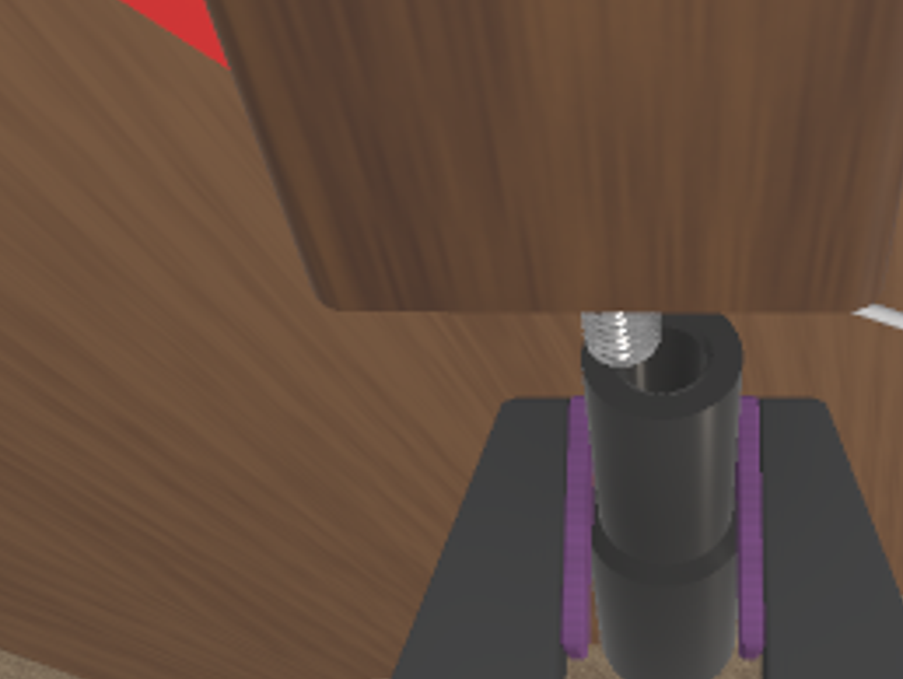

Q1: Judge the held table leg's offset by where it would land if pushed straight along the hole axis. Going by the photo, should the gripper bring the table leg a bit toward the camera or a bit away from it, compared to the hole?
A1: A bit away from the camera, 1.4 mm.
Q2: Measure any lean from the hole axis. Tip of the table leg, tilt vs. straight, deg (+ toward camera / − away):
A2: -3.1°
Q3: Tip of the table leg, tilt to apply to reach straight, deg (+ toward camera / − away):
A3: 3.1°
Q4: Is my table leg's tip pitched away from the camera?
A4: Yes.
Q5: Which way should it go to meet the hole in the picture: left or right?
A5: Right
